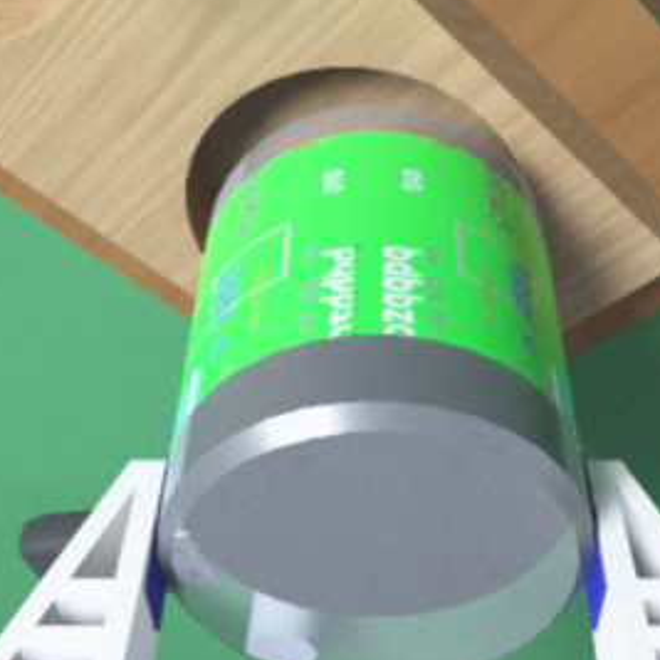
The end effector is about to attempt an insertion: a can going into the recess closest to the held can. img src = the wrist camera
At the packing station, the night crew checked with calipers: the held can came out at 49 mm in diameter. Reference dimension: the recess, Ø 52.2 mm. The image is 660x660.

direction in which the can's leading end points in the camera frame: [0.00, -0.75, 0.66]
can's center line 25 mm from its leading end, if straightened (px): (362, 376)
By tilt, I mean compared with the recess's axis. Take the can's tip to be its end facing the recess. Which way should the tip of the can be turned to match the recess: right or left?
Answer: Right
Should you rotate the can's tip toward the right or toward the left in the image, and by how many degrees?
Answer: Toward the right, 4°
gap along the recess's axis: 0.0064 m
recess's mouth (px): (356, 221)
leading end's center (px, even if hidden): (375, 251)
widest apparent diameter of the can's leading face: 304 px
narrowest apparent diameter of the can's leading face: 254 px
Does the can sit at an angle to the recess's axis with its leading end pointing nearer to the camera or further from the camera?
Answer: further
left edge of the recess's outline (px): (185, 199)
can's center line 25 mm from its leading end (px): (375, 361)
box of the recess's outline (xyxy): [185, 67, 529, 341]
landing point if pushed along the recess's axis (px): (379, 222)
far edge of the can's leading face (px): (362, 366)
